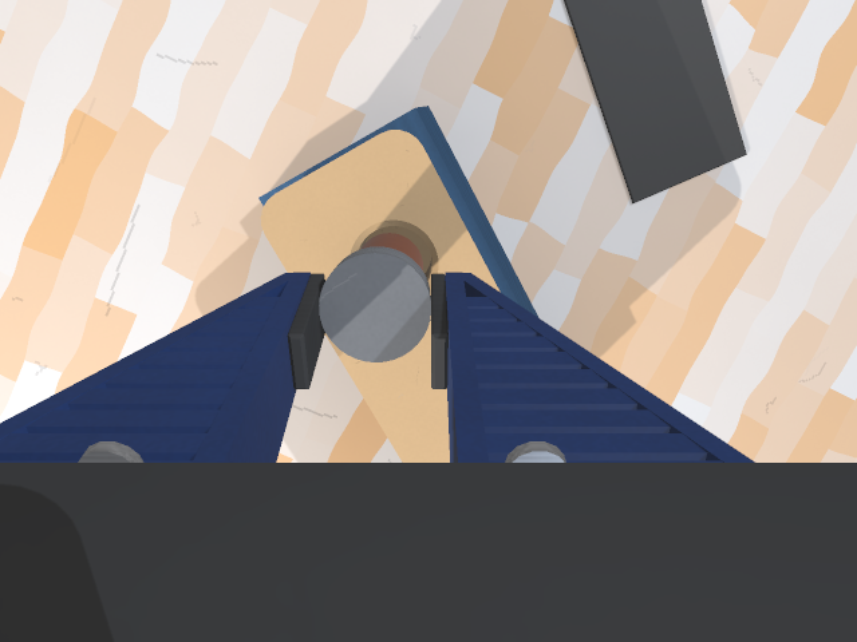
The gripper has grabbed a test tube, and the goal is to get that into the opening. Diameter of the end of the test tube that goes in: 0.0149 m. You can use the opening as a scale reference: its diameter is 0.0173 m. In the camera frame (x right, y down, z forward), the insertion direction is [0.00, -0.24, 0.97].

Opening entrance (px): (393, 265)
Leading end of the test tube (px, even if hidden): (390, 265)
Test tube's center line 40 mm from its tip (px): (376, 304)
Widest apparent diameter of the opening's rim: 77 px
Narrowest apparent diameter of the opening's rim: 75 px
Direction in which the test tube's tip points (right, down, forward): [0.00, -0.24, 0.97]
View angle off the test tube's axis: 10 deg
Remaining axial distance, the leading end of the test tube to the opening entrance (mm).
Can't tell exactly from nearly end-on: roughly 0 to 9 mm. A side view would help.
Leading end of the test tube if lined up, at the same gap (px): (393, 265)
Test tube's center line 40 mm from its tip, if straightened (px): (376, 303)
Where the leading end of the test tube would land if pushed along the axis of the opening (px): (390, 265)
